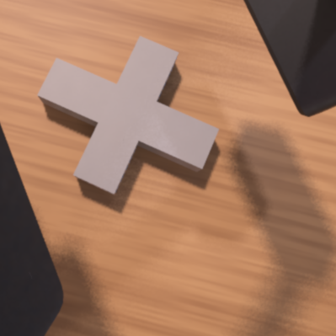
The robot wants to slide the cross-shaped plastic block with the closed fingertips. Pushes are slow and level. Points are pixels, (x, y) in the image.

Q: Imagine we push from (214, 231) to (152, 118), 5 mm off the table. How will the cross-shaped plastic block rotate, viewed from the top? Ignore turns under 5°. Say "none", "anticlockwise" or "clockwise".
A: anticlockwise
